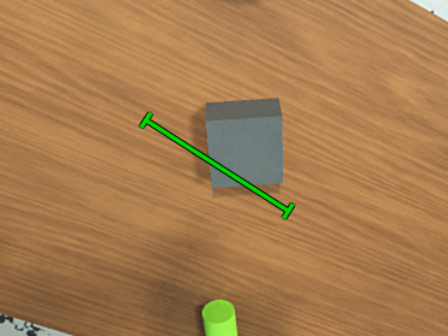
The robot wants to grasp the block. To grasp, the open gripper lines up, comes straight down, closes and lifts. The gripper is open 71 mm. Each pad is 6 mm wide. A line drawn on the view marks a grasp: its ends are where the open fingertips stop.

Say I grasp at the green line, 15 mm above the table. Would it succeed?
No
